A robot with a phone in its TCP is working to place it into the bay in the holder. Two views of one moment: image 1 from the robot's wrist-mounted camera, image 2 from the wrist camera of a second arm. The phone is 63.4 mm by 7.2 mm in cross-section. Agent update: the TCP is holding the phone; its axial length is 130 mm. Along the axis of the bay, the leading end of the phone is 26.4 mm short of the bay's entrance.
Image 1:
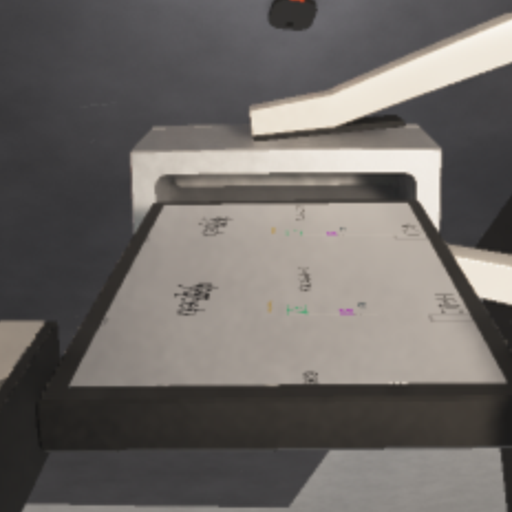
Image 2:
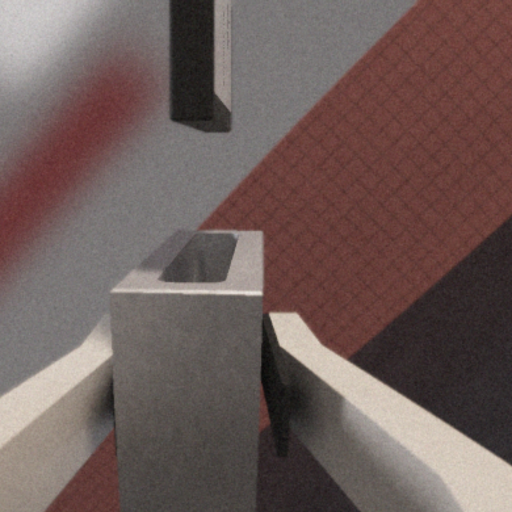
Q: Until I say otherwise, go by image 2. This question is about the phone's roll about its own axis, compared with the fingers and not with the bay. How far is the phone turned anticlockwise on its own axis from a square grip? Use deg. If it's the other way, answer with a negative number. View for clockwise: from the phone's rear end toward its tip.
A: 0
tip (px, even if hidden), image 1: (286, 214)
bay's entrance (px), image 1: (286, 194)
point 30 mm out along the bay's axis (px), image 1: (286, 217)
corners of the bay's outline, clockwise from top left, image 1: (154, 174), (417, 172), (416, 216), (155, 218)
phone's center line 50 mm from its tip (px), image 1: (286, 266)
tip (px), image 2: (207, 128)
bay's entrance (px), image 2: (207, 252)
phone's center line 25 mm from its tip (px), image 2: (207, 12)
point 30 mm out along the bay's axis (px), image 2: (207, 111)
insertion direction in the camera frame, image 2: [0.00, 0.95, 0.30]
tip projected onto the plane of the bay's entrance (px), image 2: (207, 252)
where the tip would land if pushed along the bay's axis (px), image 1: (286, 194)
